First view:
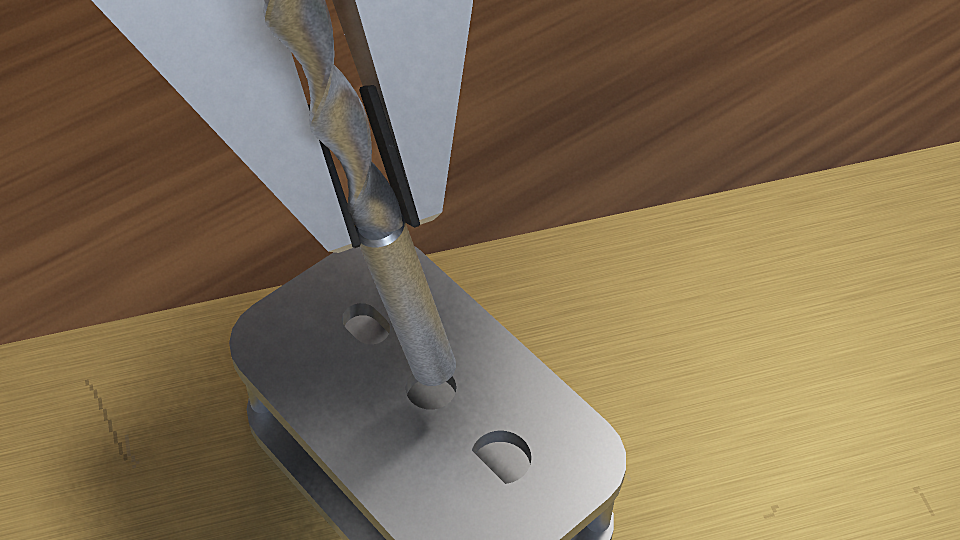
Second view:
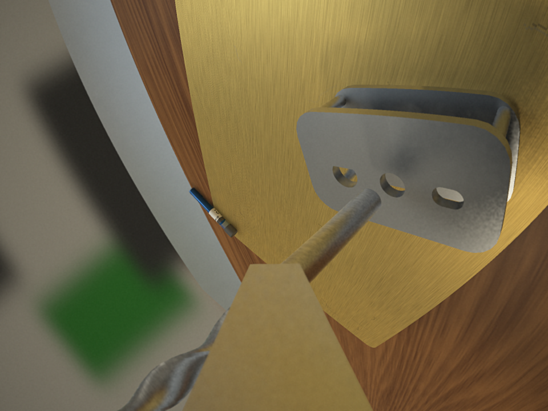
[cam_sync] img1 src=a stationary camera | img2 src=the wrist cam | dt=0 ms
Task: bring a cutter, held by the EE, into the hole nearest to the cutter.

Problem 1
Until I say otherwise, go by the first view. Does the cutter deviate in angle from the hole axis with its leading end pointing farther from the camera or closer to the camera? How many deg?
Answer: farther, 2°
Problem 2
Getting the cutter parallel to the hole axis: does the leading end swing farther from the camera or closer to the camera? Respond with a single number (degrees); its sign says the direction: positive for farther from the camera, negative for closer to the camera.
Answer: -2
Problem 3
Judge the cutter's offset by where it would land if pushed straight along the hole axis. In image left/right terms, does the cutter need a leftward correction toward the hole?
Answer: Yes
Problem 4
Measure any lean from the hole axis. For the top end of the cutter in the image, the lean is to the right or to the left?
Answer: left
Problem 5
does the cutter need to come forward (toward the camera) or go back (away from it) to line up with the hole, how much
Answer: back, 2.4 mm
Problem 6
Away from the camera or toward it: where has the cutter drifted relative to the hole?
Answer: Toward it
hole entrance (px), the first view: (431, 387)
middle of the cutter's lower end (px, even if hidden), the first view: (435, 368)
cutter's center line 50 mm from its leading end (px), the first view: (369, 200)
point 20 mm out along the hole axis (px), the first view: (428, 327)
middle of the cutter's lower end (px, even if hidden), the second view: (370, 199)
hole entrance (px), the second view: (392, 185)
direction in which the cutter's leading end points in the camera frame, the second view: [0.66, -0.46, 0.59]
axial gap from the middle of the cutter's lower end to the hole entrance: 10.1 mm
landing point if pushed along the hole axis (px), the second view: (385, 182)
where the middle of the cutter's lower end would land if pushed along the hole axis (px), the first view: (436, 398)
